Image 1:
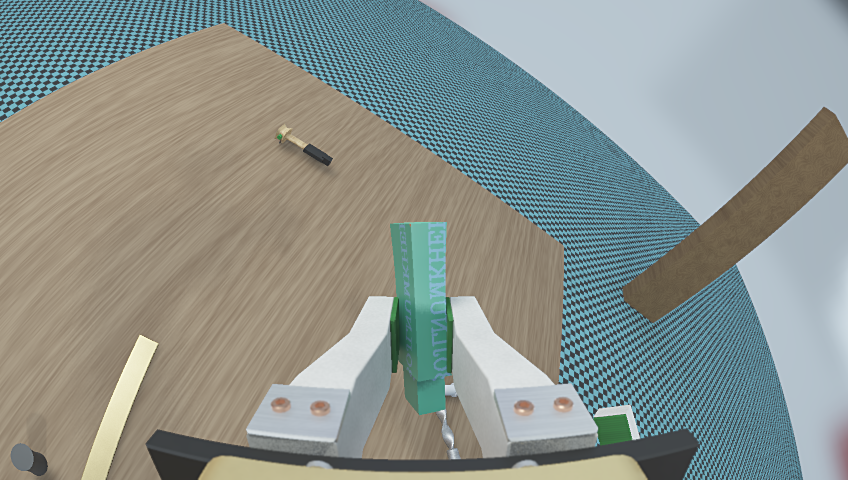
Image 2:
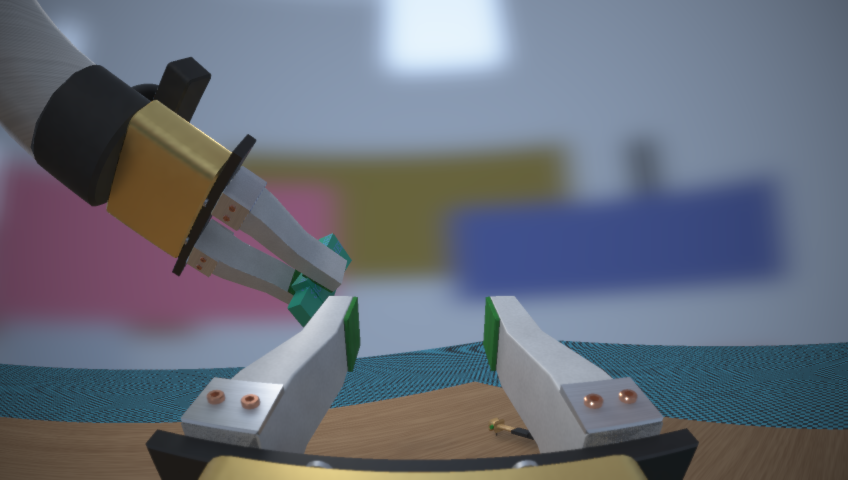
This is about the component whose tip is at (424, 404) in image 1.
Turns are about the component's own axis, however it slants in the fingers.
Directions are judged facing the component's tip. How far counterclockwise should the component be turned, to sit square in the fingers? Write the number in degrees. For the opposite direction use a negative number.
20

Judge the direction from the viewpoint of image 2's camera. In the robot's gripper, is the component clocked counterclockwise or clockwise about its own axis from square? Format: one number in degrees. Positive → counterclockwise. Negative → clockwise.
-20

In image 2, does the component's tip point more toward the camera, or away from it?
Toward

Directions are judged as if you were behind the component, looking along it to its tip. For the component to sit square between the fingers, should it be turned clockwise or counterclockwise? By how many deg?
20° clockwise
